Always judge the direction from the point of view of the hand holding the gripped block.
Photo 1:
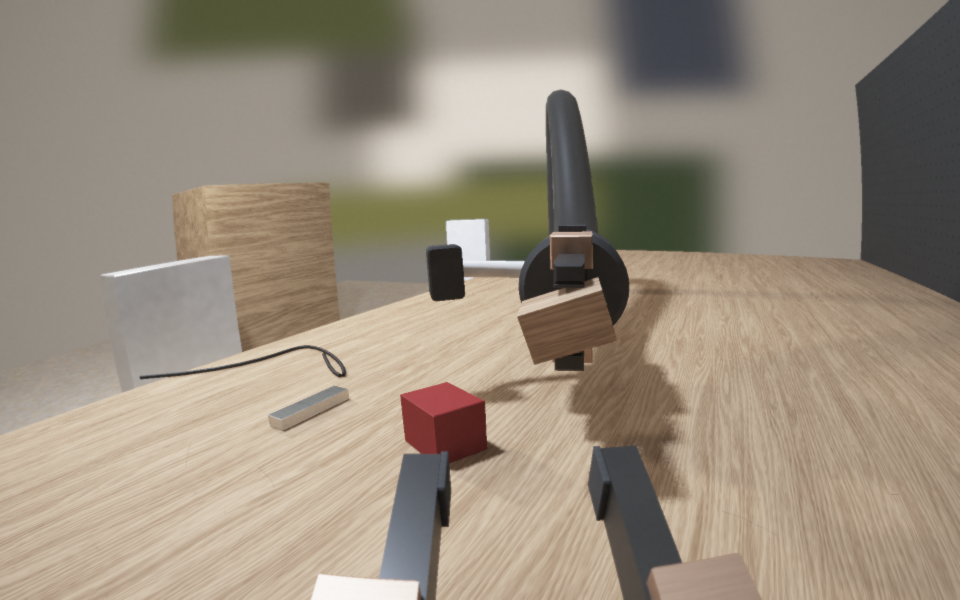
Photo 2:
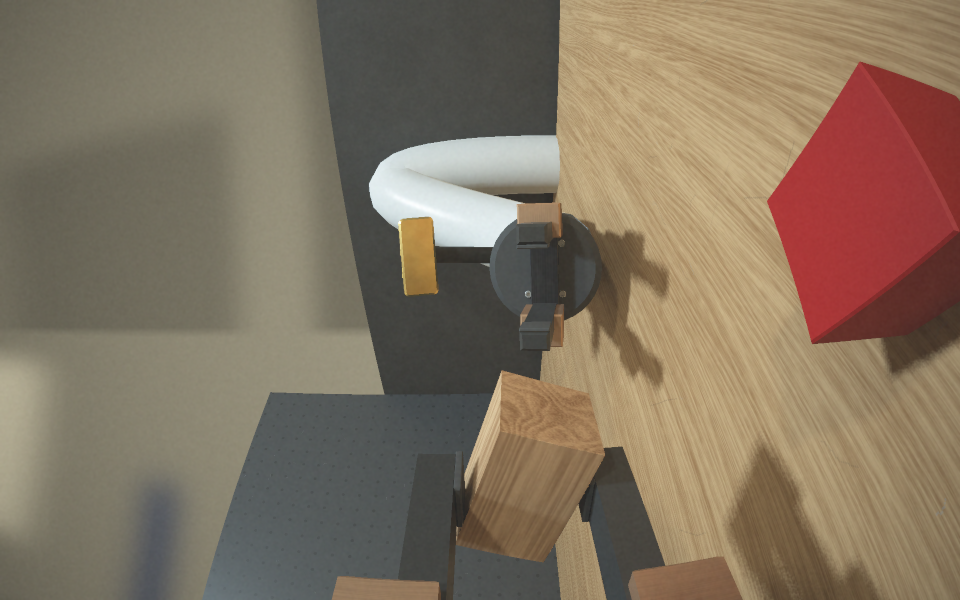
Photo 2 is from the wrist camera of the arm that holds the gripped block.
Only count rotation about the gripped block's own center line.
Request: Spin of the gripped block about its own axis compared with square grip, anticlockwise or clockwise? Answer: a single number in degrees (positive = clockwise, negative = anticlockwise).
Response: 17
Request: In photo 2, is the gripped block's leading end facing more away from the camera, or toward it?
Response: Away
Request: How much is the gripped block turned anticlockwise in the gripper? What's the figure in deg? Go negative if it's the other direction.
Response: -17
